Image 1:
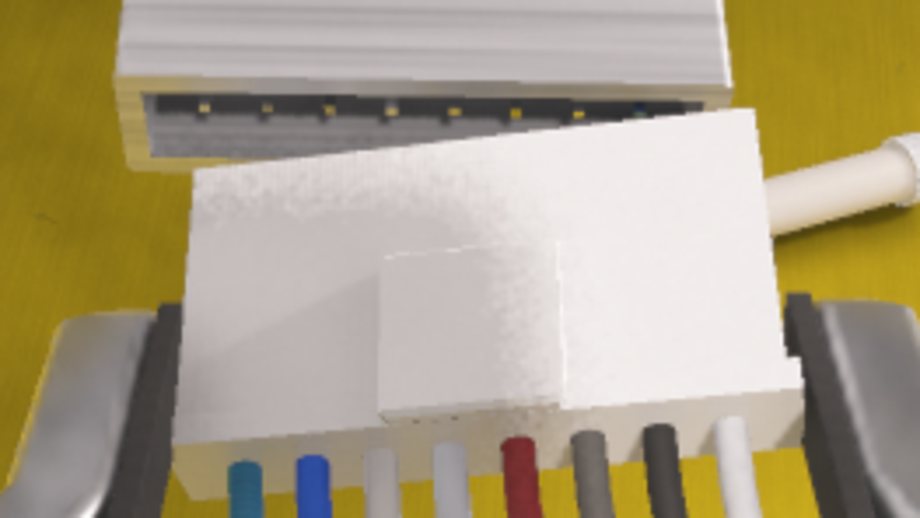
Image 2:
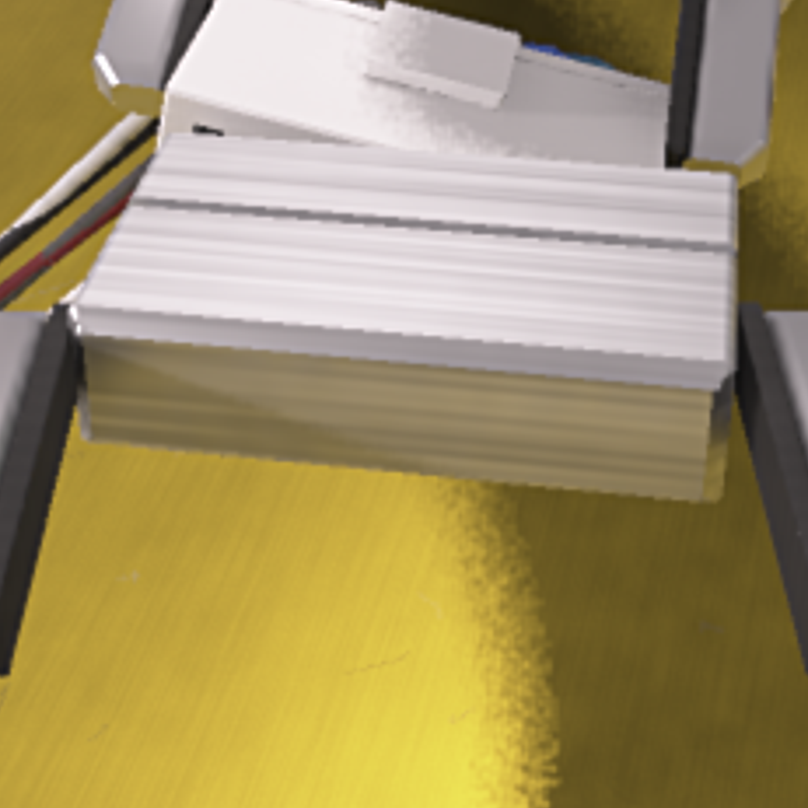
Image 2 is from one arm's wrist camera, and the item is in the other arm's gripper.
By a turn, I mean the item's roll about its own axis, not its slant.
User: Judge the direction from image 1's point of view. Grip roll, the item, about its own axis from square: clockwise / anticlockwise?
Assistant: anticlockwise
